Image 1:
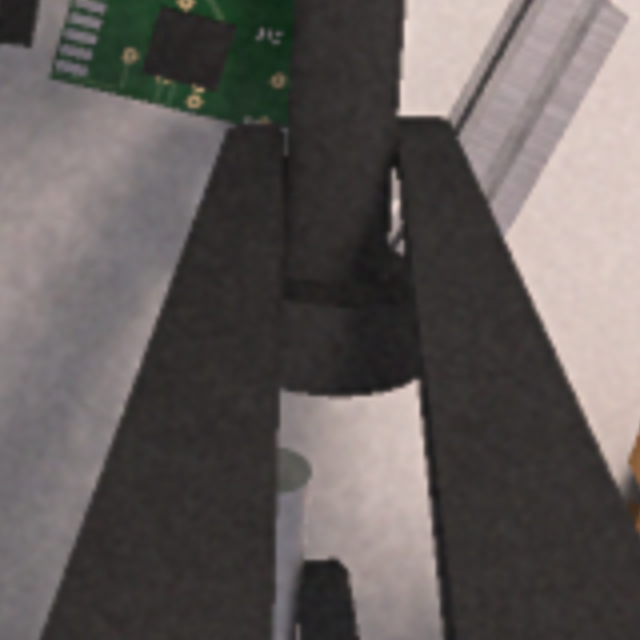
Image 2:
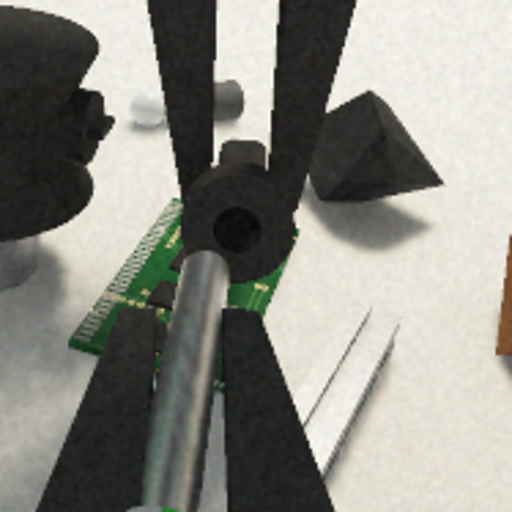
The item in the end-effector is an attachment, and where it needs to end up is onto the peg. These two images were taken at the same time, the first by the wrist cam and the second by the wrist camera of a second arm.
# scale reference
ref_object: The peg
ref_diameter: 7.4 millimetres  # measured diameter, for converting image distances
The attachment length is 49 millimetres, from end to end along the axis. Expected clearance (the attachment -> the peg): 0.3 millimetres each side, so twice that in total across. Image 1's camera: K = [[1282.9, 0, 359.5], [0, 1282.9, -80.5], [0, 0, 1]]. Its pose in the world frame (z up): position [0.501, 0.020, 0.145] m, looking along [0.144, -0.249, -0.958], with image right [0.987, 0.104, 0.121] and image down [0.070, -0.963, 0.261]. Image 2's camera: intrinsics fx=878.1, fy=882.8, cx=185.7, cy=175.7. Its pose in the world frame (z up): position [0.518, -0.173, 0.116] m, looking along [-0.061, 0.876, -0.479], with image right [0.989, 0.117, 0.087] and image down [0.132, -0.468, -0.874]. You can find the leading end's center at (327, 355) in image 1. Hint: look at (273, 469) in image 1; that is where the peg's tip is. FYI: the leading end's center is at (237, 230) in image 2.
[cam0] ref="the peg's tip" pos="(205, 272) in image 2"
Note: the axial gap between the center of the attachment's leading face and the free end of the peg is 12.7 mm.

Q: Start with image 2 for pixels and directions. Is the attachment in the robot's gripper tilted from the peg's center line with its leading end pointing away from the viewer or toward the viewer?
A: toward

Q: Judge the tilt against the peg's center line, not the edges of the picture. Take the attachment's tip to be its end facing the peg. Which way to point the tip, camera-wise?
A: Away from the camera.

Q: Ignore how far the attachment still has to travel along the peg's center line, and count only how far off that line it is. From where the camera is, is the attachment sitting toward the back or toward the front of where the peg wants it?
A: front

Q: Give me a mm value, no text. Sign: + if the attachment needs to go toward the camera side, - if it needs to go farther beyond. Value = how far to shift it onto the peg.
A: -1.2
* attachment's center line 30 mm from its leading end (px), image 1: (347, 39)
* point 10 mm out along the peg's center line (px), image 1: (282, 374)
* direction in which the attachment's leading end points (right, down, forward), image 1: [-0.06, 1.00, 0.05]
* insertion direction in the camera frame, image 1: [-0.10, 0.98, 0.19]
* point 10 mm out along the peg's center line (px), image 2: (211, 240)
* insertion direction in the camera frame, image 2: [-0.11, 0.41, -0.91]
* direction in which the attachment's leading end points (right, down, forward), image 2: [-0.08, 0.28, -0.96]
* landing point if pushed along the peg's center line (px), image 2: (232, 269)
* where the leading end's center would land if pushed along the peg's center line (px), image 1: (315, 476)

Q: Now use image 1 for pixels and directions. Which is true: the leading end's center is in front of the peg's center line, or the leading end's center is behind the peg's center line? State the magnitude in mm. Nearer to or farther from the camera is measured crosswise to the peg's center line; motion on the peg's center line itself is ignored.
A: in front, 0.5 mm
